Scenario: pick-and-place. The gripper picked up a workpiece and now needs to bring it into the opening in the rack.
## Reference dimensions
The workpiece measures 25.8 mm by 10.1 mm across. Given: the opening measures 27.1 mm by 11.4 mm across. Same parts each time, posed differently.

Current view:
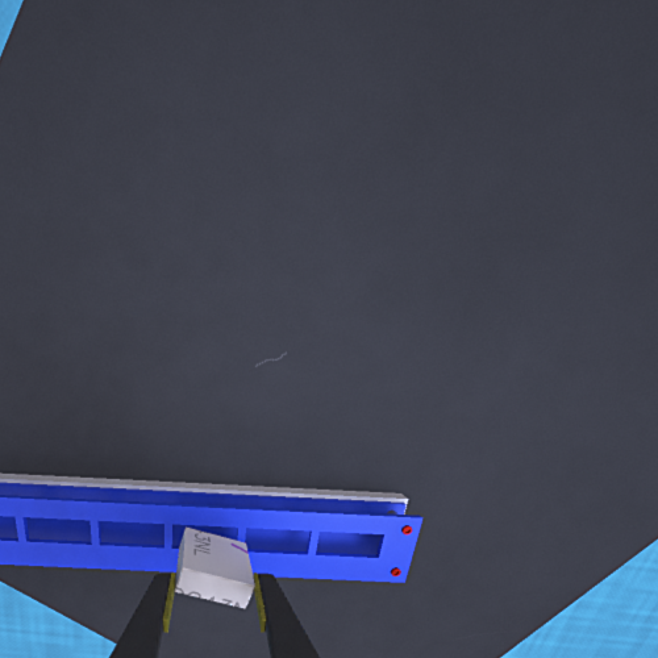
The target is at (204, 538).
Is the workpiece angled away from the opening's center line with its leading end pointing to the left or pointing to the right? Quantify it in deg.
Left, 2°
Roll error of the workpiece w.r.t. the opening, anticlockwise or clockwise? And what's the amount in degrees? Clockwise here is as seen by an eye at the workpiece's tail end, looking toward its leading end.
Clockwise, 15°
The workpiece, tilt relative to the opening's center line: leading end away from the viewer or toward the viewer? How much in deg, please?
0°
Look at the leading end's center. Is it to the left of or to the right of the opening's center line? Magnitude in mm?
Right, 3.3 mm
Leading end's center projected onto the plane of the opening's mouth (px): (212, 544)
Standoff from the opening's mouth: 0.6 mm

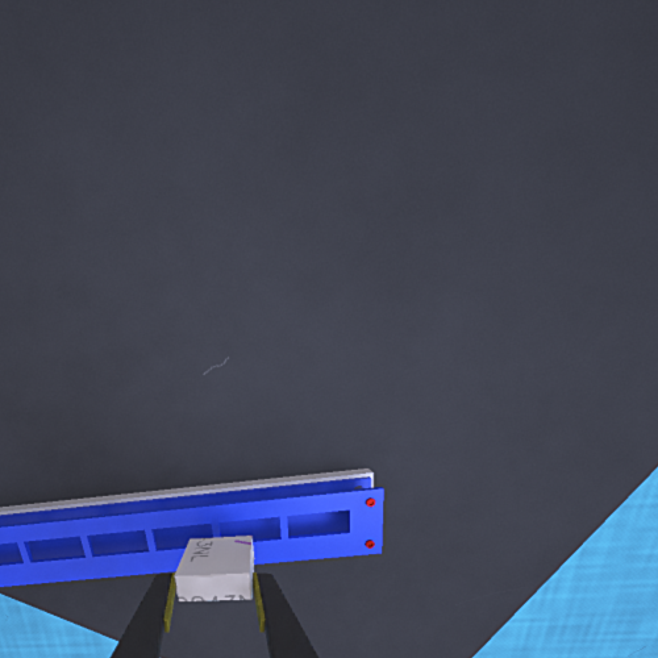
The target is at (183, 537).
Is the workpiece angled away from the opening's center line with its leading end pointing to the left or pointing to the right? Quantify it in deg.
Right, 6°
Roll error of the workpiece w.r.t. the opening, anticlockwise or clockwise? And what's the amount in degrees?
0°
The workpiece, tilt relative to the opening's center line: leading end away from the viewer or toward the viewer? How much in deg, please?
Away, 2°
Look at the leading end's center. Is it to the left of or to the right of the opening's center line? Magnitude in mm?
Right, 17.3 mm
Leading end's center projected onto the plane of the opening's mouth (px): (222, 533)
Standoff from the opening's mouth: 12.0 mm

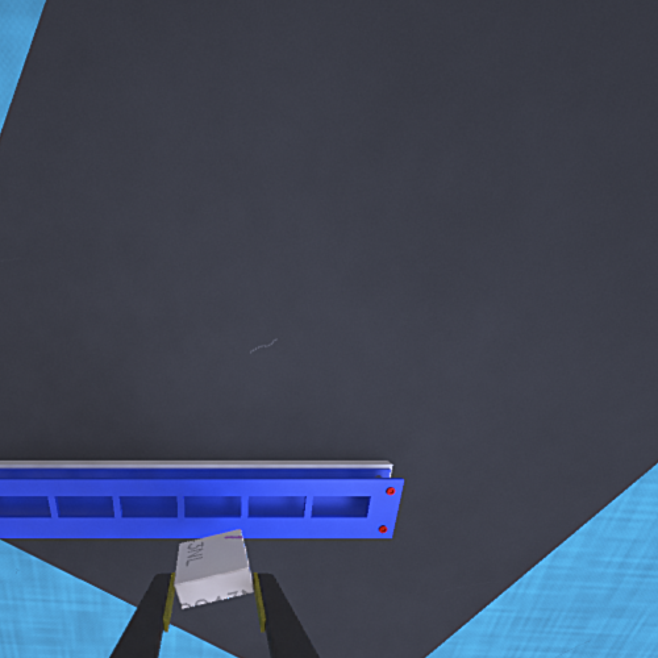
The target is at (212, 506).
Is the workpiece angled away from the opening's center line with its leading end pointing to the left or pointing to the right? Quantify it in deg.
Left, 1°
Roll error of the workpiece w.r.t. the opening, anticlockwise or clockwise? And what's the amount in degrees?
Anticlockwise, 14°
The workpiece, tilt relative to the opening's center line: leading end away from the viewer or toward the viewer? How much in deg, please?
Away, 3°
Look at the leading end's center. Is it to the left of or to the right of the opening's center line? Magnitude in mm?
Right, 0.2 mm
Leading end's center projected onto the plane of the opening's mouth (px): (213, 518)
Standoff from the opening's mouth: 24.0 mm

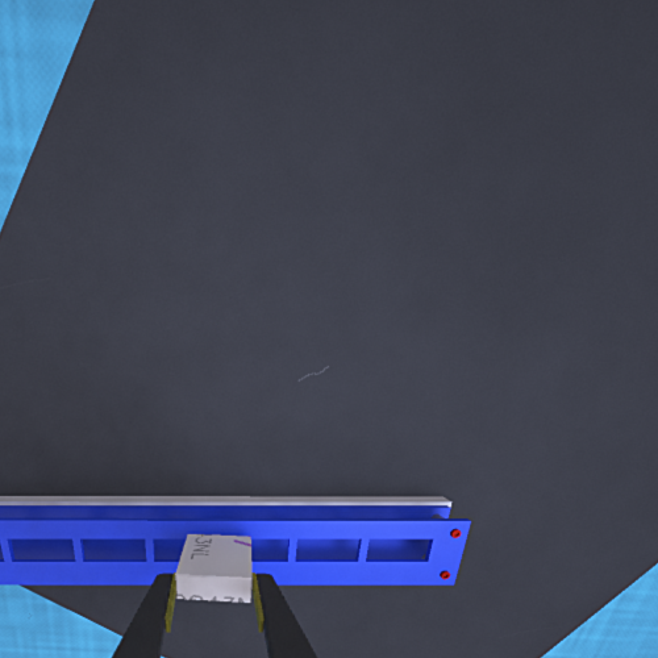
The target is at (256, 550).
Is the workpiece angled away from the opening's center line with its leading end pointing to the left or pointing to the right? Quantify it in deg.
Right, 5°
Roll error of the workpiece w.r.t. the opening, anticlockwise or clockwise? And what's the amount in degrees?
0°
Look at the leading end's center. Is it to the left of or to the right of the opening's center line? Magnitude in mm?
Left, 15.3 mm
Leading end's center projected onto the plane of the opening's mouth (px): (219, 543)
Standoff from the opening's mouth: 1.7 mm

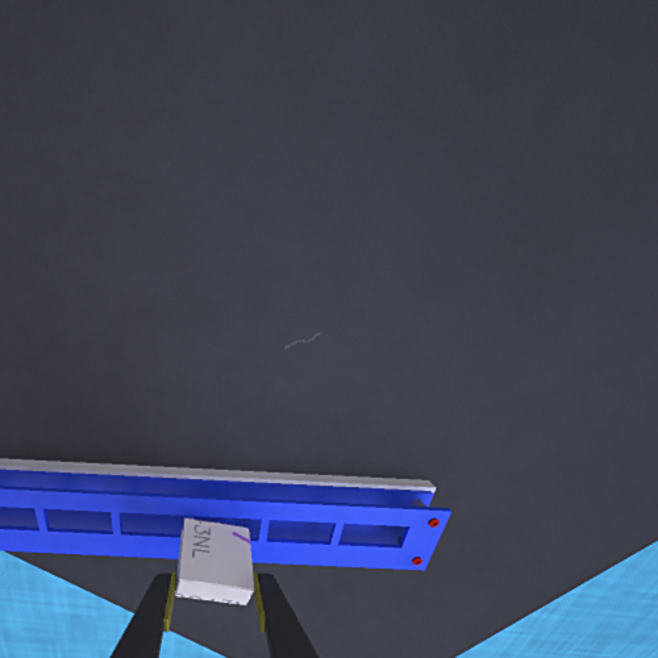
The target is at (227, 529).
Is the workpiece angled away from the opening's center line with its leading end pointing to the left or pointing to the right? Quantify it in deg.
0°
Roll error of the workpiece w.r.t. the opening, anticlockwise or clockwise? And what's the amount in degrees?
Clockwise, 10°
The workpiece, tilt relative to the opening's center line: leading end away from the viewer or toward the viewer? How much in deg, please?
Toward, 10°
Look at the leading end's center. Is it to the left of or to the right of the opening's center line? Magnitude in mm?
Left, 5.2 mm
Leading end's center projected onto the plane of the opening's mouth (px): (214, 528)
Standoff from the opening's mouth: 1.5 mm

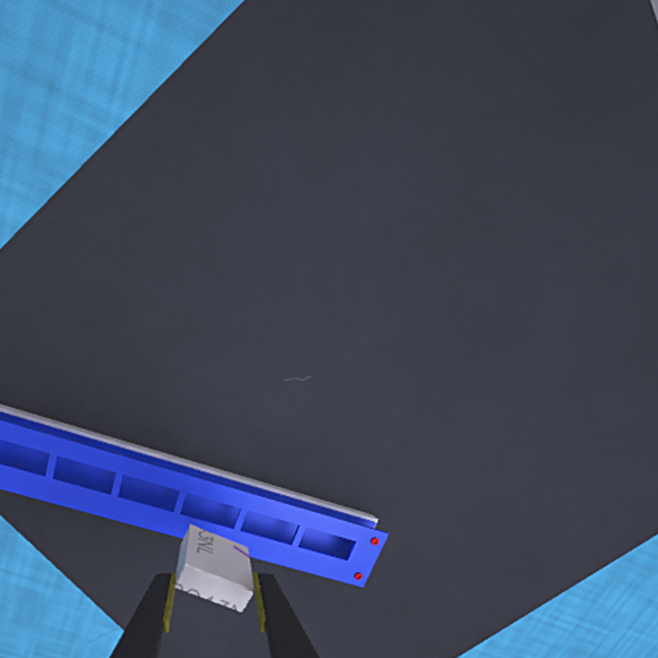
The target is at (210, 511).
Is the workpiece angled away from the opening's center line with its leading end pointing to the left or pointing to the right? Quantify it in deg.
Right, 2°
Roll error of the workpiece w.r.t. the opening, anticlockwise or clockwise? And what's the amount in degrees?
Clockwise, 7°
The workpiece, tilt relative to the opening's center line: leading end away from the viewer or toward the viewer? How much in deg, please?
Toward, 4°
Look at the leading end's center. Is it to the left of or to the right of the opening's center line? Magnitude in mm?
Right, 0.7 mm
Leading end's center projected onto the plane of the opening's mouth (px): (212, 522)
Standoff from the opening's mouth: 23.7 mm
